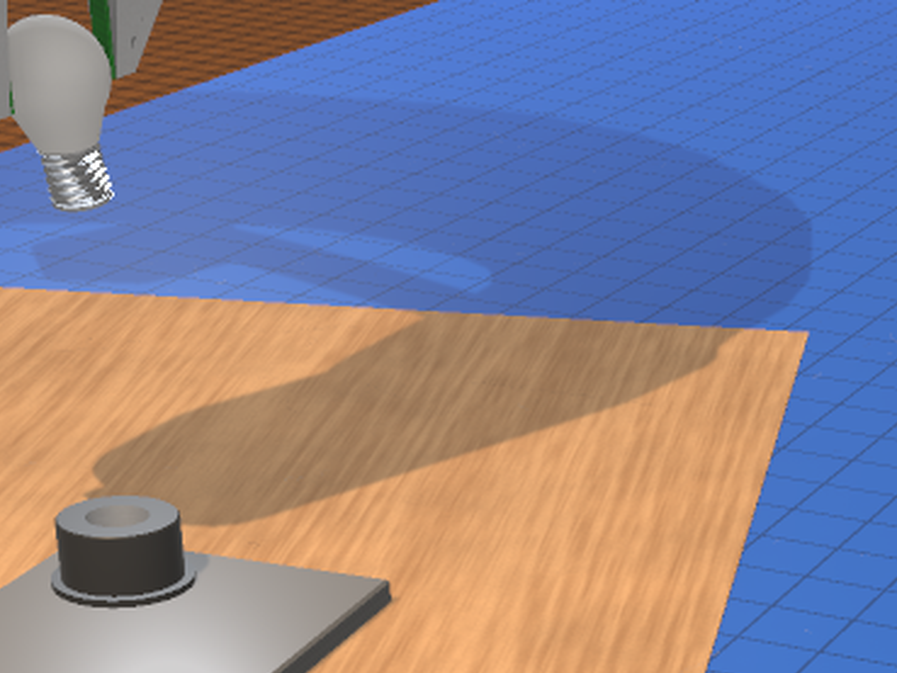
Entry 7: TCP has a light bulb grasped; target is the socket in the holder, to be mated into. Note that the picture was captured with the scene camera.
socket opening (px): [117, 516]
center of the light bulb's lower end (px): [82, 201]
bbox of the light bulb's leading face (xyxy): [53, 190, 112, 212]
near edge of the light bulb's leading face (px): [84, 211]
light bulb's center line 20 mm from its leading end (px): [58, 103]
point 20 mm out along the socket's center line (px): [108, 424]
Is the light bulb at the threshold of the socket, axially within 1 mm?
no
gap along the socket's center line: 66 mm
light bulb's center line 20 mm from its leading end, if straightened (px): [72, 99]
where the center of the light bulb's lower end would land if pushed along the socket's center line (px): [114, 515]
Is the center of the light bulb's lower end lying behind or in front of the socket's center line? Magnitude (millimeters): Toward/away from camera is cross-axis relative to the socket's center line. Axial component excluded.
1 mm behind
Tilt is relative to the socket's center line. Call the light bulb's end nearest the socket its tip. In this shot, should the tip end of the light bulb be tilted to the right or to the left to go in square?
It should be tilted to the left.
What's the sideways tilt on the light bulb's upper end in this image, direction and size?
Left, 7.7°
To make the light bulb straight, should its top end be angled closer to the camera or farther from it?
It should be angled farther from the camera.
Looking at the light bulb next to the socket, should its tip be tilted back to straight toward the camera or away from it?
Its tip should be tilted back toward the camera.
